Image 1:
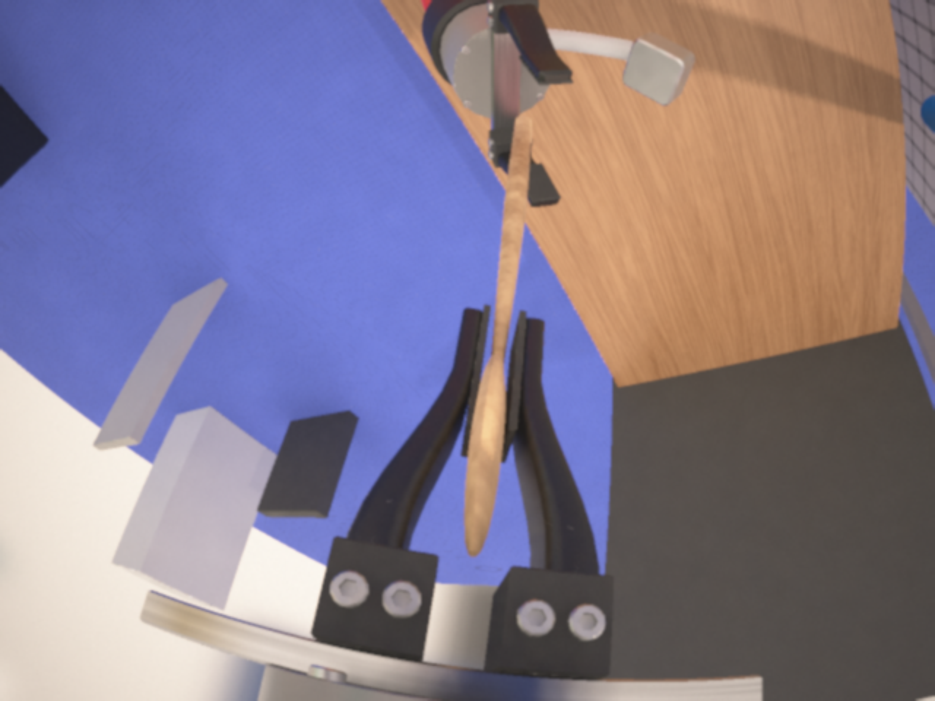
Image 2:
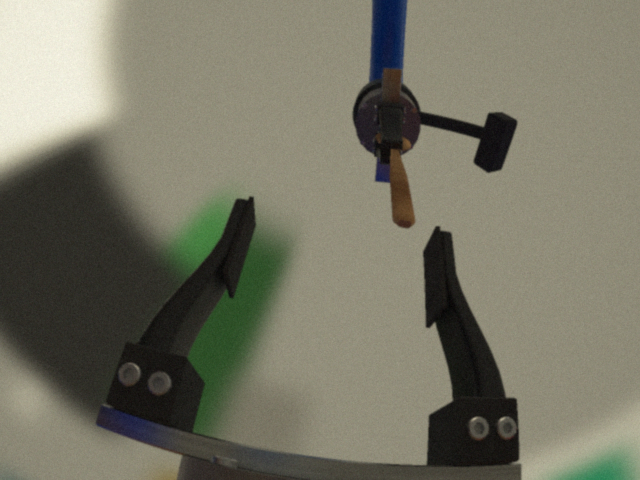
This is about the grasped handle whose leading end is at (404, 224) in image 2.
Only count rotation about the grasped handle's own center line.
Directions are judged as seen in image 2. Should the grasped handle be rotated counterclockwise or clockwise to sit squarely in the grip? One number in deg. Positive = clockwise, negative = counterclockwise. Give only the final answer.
-8
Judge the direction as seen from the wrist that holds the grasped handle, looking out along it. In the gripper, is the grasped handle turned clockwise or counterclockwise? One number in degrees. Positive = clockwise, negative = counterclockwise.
-8
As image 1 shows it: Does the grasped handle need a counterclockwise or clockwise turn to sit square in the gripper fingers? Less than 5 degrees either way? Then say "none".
Clockwise
